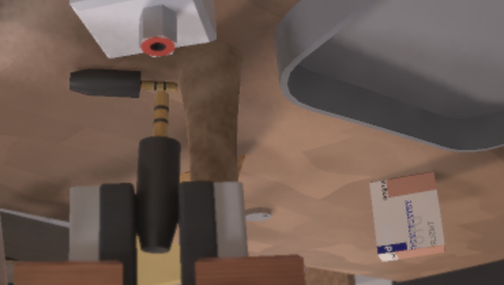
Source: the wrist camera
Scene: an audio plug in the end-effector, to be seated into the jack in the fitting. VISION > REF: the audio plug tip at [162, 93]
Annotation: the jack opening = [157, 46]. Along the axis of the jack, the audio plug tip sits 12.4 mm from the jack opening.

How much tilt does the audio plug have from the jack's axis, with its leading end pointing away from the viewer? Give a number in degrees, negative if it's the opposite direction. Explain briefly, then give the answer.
Leading end at [162, 93]
30 mm back along its center line: [157, 209]
If it were straight, that would be at [162, 209]
The difference has a component of 0.2 px toward the viewer
At about 1.31 px/mm, that's 0.2 / 1.31 = 0.2 mm
Its tail end leans asin(0.2 / 30) = 0° that way
=> 0

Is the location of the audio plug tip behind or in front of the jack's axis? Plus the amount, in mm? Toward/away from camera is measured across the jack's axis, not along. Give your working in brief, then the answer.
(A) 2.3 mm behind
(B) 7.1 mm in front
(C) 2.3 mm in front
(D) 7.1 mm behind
Leading end at [162, 93], jack at [157, 46]
Gap along the axis ≈ 12.4 mm
Pushed straight in, it lands at [161, 51]
Its miss has a component of 5.0 px away from the viewer
Scale that way ≈ 2.14 px/mm
Offset = 5.0 / 2.14 = 2.3 mm
=> A

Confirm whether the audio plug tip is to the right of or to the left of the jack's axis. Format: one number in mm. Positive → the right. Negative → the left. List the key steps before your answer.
Leading end at [162, 93], jack at [157, 46]
Gap along the axis ≈ 12.4 mm
Pushed straight in, it lands at [161, 51]
Its miss has a component of 4.1 px to the right
Scale that way ≈ 3.9 px/mm
Offset = 4.1 / 3.9 = 1.1 mm
=> +1.1

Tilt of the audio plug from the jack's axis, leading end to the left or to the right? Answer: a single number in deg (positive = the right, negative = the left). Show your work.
Leading end at [162, 93]
30 mm back along its center line: [157, 209]
If it were straight, that would be at [162, 209]
The difference has a component of 5.6 px to the left
At about 4.39 px/mm, that's 5.6 / 4.39 = 1.3 mm
Its tail end leans asin(1.3 / 30) = 2° that way, so its leading end points to the right
=> +2
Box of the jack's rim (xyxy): [149, 42, 165, 51]
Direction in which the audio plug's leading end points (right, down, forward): [0.04, -0.94, 0.34]
